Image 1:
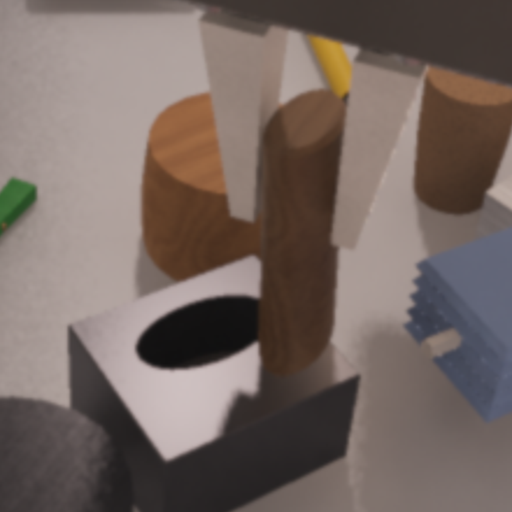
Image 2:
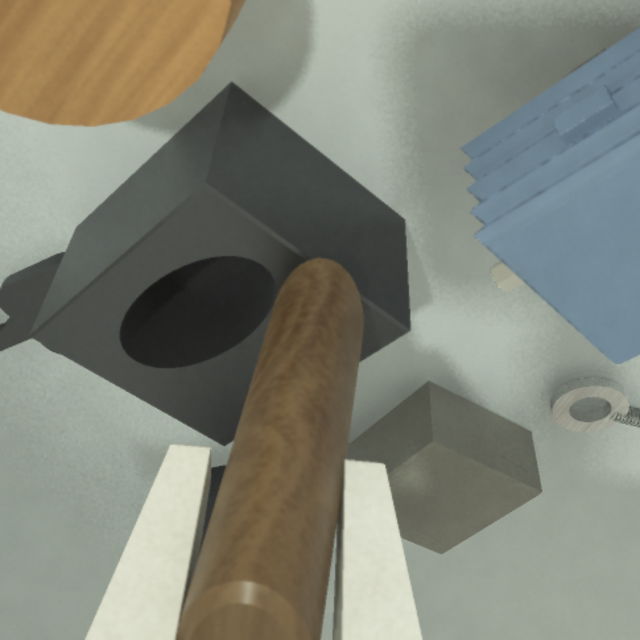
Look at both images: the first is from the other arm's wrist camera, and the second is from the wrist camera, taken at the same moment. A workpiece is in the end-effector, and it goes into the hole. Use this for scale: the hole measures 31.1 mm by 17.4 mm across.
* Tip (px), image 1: (297, 339)
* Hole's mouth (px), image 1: (206, 331)
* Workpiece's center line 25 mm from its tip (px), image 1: (301, 235)
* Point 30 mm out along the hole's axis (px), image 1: (213, 221)
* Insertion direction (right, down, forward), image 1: [-0.11, 0.75, 0.65]
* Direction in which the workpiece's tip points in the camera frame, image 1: [-0.05, 0.85, 0.52]
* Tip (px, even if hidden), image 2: (317, 328)
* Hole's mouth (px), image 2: (195, 315)
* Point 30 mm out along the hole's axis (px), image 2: (152, 501)
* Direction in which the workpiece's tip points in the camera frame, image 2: [0.13, -0.47, 0.87]
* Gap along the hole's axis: 2 mm
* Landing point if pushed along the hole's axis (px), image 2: (318, 315)
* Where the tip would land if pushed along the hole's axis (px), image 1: (296, 347)
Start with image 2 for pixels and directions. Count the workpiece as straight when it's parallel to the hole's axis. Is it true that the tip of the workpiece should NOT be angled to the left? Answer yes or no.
no
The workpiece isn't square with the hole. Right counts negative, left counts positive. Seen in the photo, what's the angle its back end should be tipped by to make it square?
-6°
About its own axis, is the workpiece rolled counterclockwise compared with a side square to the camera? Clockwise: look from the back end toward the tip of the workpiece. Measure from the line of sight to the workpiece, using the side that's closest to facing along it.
Yes
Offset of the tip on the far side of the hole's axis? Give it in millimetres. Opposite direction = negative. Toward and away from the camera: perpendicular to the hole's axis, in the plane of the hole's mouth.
-4
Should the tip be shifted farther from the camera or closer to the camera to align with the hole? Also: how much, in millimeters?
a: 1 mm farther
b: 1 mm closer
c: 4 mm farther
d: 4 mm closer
c
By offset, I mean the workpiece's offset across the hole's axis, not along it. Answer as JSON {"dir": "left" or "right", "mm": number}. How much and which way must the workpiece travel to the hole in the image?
{"dir": "left", "mm": 18}
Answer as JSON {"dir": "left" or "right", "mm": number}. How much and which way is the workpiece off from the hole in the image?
{"dir": "right", "mm": 18}
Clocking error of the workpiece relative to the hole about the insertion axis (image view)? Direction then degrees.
CCW 39 deg
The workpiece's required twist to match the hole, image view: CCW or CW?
CW
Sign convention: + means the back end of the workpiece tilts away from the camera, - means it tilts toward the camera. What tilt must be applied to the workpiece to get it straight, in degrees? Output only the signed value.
+8
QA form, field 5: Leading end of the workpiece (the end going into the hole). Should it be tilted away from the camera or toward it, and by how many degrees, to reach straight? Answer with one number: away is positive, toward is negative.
-8°
